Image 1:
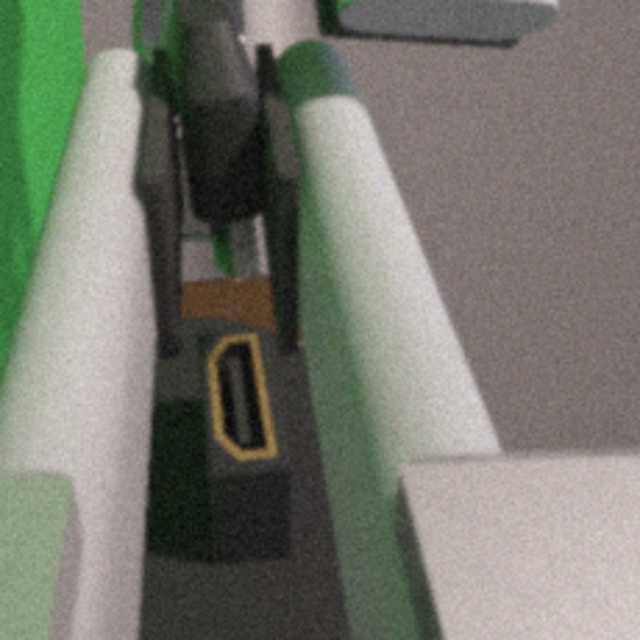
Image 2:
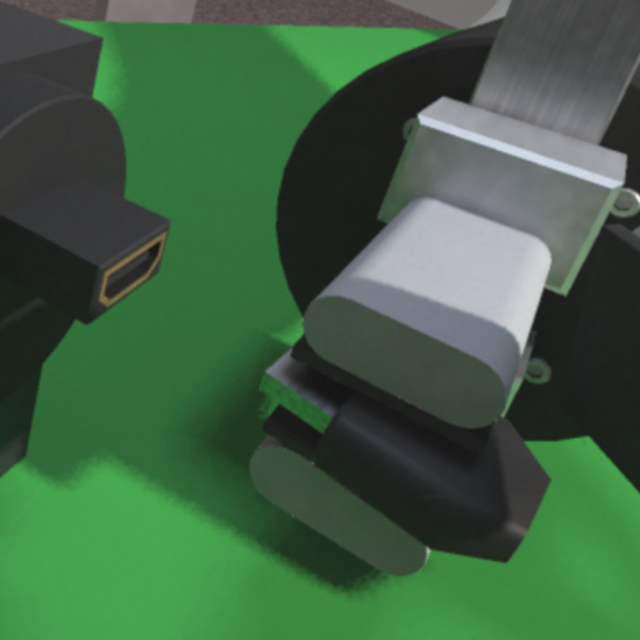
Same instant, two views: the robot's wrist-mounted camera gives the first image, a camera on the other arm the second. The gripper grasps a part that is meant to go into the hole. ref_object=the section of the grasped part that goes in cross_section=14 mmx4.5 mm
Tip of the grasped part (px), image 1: (231, 237)
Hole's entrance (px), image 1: (238, 392)
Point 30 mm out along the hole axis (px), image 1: (230, 203)
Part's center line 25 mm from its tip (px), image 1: (205, 36)
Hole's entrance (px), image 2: (132, 271)
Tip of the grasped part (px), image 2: (286, 359)
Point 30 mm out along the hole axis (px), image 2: (340, 379)
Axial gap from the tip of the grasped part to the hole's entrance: 24 mm
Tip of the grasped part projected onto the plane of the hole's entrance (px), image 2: (126, 275)
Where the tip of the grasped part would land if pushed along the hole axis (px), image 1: (237, 380)
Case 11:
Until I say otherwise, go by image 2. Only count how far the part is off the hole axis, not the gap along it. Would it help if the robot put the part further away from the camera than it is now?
Yes
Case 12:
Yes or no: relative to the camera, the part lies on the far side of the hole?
No
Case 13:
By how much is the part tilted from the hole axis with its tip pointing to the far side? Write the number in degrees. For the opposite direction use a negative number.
2
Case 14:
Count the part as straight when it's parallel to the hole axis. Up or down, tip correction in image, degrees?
Down 6°
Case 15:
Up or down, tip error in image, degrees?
Up 6°
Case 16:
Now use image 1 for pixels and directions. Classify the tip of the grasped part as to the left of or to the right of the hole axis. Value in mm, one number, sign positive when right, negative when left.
0
